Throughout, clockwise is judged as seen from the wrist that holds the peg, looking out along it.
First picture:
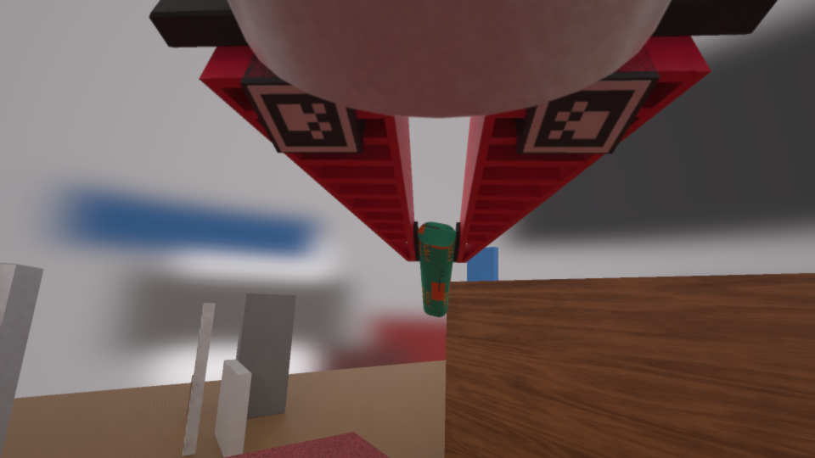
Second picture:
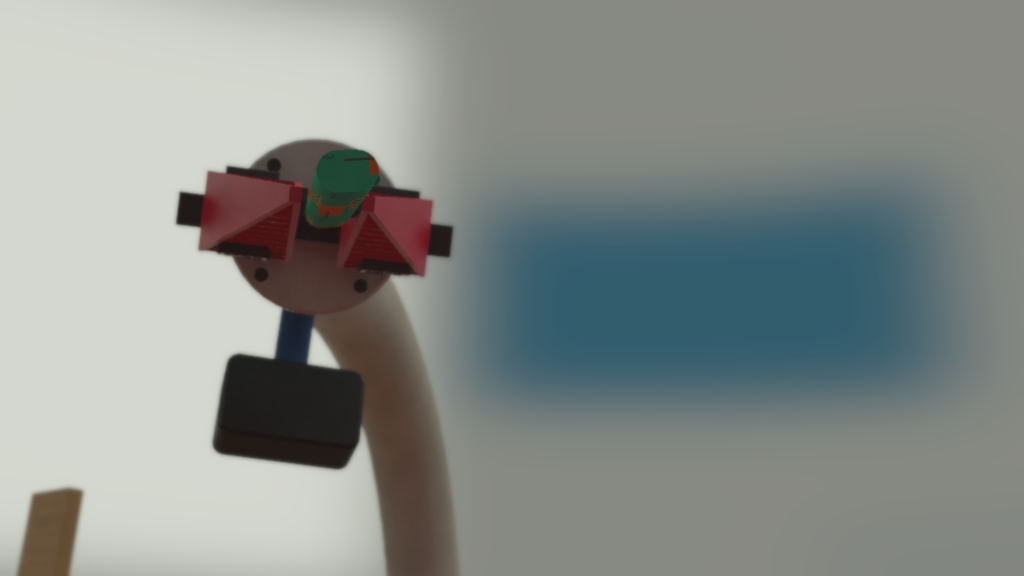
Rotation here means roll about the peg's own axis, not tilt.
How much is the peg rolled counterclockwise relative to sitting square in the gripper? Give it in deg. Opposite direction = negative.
-11
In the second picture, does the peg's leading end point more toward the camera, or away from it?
Toward
